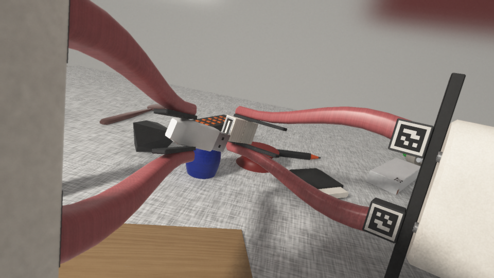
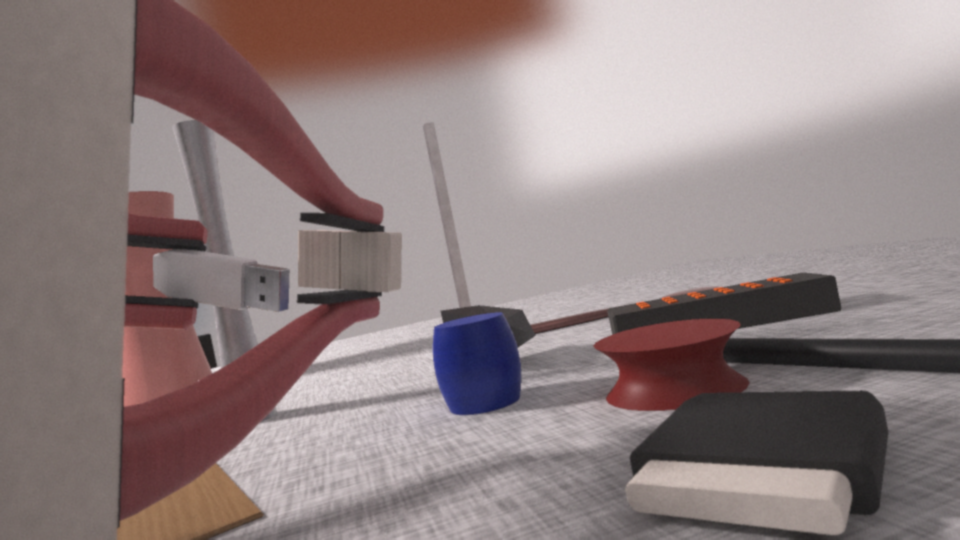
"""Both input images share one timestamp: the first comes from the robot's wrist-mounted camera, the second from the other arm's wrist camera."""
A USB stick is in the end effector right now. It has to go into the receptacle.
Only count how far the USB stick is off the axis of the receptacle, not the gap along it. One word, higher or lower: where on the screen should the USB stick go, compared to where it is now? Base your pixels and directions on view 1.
higher
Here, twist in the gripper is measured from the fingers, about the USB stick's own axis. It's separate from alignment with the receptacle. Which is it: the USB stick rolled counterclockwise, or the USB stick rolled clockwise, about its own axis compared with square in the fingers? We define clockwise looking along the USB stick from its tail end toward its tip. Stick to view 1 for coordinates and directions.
Clockwise
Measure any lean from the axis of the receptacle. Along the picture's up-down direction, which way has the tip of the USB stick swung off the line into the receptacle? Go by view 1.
Downward
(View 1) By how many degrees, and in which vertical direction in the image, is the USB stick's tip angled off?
5° down
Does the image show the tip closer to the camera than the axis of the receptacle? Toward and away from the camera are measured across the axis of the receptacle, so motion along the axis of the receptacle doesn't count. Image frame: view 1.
Yes
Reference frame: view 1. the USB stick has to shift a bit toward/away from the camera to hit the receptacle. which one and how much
away, 3 mm
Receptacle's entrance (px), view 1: (227, 127)
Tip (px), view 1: (224, 142)
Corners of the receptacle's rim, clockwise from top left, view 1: (227, 117), (233, 120), (226, 137), (221, 135)
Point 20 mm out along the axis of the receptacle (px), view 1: (206, 123)
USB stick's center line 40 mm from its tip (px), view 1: (177, 130)
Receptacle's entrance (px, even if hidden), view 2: (305, 257)
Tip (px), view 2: (284, 290)
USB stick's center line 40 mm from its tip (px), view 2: (172, 272)
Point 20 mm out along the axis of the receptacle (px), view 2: (245, 254)
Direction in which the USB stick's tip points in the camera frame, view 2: [0.95, 0.13, -0.29]
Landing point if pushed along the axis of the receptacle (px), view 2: (296, 291)
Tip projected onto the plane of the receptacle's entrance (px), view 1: (228, 143)
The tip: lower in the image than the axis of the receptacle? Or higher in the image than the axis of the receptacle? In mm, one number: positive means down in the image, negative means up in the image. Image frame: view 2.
10
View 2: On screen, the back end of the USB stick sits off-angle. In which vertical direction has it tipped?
Up
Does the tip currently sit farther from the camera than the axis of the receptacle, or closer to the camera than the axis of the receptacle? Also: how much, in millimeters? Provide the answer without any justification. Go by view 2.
Closer, 4 mm
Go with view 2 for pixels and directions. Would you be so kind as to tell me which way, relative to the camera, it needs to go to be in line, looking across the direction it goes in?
Away from the camera
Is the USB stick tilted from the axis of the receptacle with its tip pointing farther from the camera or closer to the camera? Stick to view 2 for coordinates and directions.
Closer
